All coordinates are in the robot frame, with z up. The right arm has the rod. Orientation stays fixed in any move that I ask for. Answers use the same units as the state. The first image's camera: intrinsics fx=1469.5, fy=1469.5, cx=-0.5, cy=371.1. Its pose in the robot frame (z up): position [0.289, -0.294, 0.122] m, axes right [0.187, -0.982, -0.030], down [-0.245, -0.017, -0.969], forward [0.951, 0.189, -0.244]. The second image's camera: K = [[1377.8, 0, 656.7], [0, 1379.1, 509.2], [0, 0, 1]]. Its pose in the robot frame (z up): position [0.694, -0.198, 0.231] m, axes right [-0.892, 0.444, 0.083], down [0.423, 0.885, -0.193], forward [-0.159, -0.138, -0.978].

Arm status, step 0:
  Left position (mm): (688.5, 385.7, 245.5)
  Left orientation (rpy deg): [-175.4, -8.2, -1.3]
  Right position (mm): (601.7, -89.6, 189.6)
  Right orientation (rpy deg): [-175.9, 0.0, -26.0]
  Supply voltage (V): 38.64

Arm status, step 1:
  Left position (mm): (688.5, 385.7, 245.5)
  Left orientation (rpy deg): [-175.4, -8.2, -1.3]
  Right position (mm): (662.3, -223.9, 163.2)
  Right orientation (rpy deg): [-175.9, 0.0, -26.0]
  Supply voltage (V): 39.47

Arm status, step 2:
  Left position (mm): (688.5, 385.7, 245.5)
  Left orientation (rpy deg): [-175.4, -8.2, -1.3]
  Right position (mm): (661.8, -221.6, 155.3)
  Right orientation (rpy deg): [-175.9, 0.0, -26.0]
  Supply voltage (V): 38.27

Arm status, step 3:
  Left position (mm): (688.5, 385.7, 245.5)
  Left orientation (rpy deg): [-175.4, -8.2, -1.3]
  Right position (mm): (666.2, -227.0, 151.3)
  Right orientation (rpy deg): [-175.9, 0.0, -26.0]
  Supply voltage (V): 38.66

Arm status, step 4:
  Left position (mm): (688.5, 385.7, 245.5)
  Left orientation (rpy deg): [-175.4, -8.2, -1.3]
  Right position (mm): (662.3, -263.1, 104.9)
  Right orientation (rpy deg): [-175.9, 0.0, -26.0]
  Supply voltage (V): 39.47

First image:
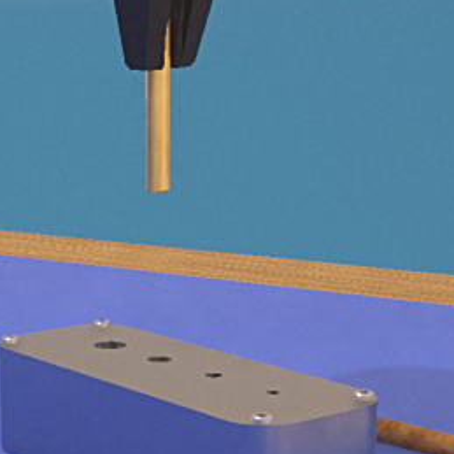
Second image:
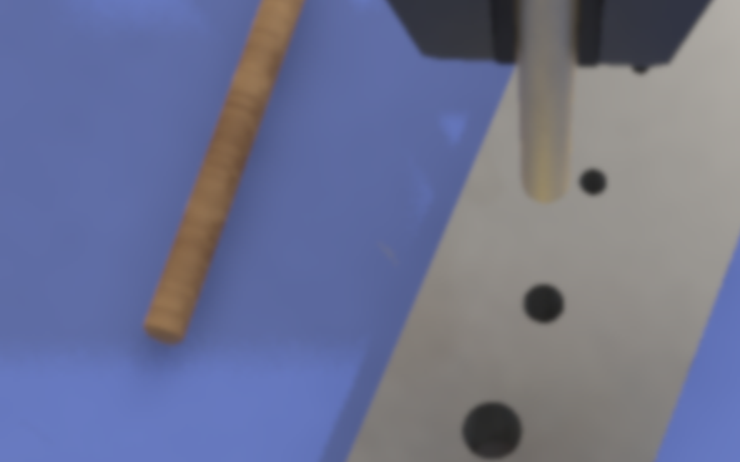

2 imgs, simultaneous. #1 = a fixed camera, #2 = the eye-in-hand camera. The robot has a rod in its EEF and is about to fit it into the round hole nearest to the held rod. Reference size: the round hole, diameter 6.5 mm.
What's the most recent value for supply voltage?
39.47 V
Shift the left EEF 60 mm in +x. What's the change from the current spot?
(60.0, 0.0, 0.0)
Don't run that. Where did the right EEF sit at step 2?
(661.8, -221.6, 155.3)
